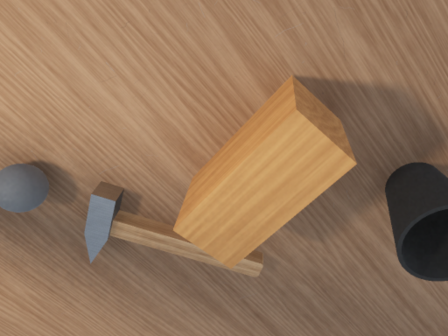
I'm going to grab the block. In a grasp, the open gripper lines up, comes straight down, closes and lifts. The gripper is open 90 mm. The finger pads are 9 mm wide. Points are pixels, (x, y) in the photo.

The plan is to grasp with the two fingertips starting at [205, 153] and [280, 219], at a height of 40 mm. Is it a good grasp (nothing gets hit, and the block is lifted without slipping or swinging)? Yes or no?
Yes
